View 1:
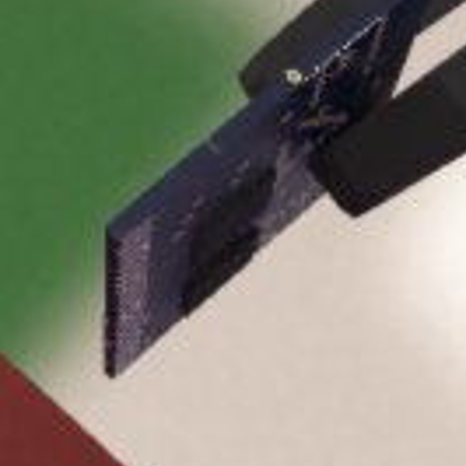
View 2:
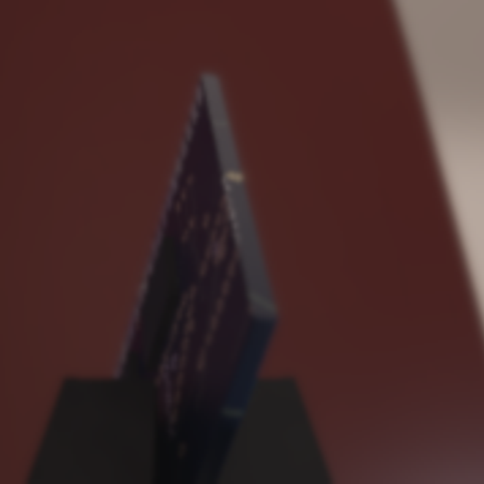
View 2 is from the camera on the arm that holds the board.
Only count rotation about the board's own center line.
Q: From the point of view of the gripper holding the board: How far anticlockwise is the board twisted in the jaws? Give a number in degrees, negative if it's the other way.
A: -14
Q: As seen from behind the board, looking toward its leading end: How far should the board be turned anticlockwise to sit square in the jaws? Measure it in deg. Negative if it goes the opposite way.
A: 14
